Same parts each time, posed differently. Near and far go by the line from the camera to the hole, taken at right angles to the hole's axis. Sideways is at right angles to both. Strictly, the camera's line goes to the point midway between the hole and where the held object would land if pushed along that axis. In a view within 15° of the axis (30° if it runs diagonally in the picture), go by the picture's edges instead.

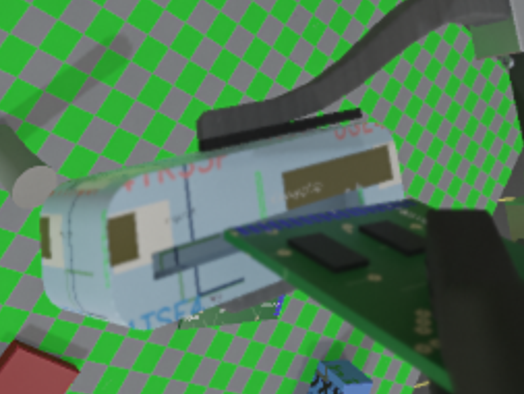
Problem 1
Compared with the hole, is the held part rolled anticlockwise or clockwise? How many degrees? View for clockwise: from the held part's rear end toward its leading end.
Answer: clockwise, 7°
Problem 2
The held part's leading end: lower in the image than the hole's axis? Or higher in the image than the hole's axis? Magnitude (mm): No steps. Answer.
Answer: higher, 2.2 mm
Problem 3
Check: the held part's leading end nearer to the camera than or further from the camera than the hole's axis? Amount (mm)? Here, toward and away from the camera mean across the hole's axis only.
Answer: further, 7.8 mm
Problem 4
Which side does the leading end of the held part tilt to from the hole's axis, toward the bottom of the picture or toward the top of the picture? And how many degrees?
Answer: up, 16°
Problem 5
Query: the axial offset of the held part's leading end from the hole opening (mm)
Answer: 4.9 mm

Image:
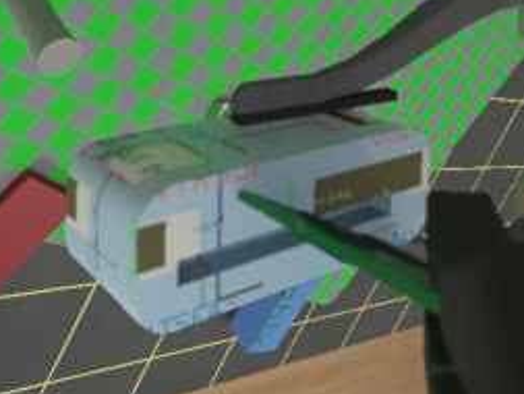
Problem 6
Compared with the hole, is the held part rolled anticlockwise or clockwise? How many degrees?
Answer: clockwise, 29°
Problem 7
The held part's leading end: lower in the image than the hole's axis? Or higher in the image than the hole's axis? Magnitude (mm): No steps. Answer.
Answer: higher, 3.6 mm
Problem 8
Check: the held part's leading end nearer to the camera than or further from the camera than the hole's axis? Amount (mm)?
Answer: further, 5.1 mm
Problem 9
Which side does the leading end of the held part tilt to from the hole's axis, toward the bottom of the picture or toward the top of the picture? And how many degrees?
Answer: 0°
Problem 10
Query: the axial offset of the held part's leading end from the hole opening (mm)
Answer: 0.2 mm

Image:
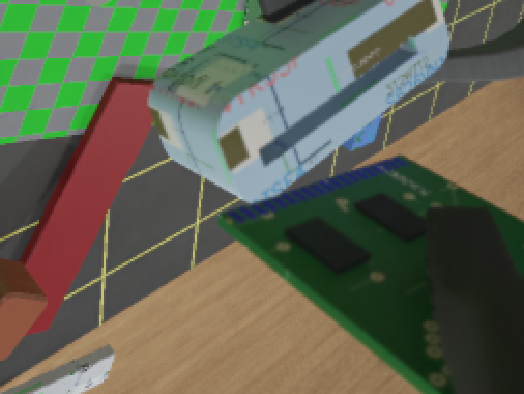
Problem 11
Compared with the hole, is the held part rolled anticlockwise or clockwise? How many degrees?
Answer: clockwise, 23°
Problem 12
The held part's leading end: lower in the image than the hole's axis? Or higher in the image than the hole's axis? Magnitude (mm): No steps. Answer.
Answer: lower, 16.0 mm
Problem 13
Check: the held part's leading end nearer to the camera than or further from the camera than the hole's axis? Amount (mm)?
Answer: nearer, 12.2 mm
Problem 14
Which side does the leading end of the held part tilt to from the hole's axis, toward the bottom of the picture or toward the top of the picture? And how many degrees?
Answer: up, 6°
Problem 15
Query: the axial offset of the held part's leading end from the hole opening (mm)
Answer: 15.2 mm
